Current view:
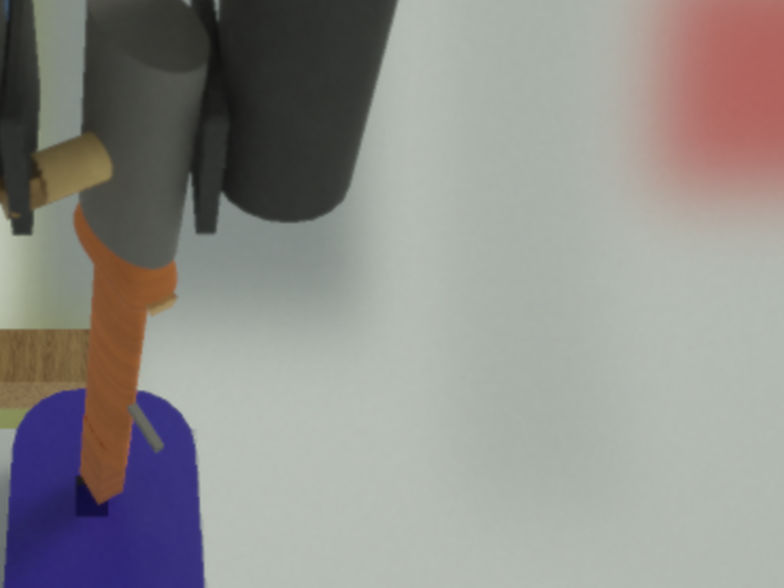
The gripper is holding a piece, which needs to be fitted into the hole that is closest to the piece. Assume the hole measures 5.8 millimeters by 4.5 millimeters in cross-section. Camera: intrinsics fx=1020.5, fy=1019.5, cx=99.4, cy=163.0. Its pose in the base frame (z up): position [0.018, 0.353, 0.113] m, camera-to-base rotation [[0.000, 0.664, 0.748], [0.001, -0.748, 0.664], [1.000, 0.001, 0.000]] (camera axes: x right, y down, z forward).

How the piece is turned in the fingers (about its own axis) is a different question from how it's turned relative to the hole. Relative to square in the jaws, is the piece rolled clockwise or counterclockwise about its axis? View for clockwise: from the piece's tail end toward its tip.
Counterclockwise
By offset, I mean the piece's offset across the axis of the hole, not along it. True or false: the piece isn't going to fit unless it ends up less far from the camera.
True
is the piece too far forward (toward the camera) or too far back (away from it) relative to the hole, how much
too far back, 1 mm
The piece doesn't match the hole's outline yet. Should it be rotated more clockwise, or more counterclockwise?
It should be rotated more clockwise.
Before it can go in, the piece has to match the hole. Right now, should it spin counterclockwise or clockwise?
clockwise
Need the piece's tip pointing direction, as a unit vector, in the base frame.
[1.00, -0.01, -0.04]
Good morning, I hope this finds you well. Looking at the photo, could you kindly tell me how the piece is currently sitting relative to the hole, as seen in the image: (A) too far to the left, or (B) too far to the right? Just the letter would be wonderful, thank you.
B
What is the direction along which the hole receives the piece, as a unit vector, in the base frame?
[1.00, 0.00, 0.00]
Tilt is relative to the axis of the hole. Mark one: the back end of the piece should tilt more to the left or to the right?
left
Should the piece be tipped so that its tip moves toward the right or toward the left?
Its tip should move toward the right.
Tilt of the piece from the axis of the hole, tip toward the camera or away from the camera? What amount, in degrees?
Toward, 1 degree
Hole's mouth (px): [91, 496]
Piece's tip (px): [101, 482]
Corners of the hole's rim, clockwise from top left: [75, 475], [108, 475], [108, 516], [74, 516]
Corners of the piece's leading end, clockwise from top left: [79, 473], [103, 461], [122, 492], [98, 505]
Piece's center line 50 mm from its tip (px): [122, 262]
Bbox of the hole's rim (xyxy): [74, 475, 108, 516]
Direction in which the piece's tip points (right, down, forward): [-0.04, 0.67, 0.74]
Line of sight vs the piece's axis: 25 degrees
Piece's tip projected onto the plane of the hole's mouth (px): [101, 487]
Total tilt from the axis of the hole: 2 degrees
